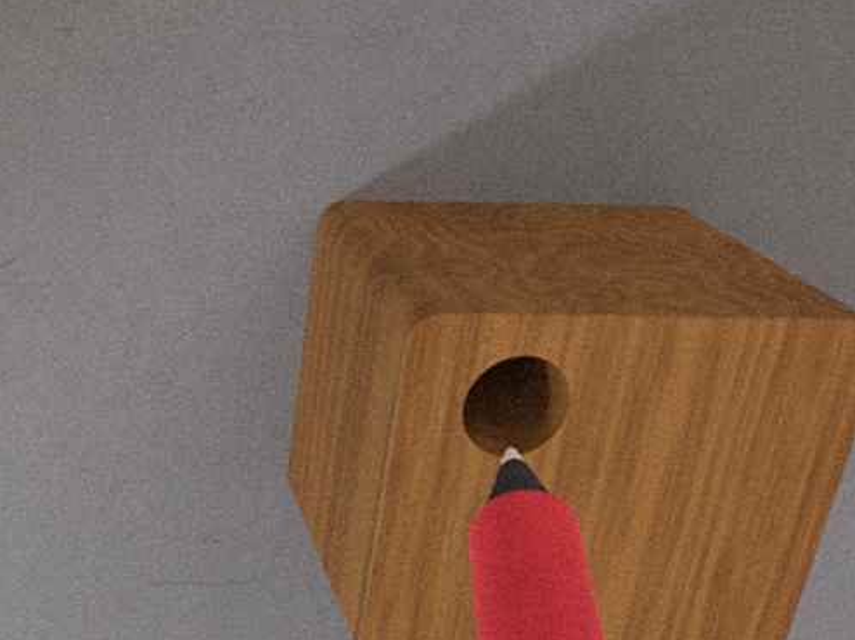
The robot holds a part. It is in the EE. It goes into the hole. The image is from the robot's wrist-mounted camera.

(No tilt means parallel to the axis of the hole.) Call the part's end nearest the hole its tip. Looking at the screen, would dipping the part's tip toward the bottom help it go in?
Yes
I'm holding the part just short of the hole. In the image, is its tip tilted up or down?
Up
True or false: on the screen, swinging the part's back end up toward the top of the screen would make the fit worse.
False
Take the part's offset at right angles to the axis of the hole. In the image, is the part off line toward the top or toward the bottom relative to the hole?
Toward the top
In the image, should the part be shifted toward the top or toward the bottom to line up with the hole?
Toward the bottom
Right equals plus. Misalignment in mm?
-6.8 mm
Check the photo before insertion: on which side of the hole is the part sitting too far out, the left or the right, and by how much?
The left, 6.8 mm
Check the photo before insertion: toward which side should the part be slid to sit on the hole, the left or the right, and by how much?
The right, 6.8 mm
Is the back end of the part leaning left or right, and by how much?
Left, 13°
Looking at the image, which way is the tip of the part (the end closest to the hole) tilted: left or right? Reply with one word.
right
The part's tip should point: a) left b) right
a
